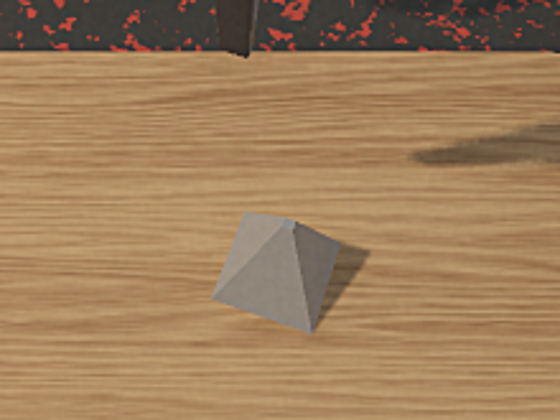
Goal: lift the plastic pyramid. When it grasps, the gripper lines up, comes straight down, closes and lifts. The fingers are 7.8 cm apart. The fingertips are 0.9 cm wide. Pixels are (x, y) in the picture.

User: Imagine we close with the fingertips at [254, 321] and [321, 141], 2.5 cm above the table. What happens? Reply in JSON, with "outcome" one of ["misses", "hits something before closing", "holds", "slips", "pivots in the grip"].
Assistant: {"outcome": "holds"}
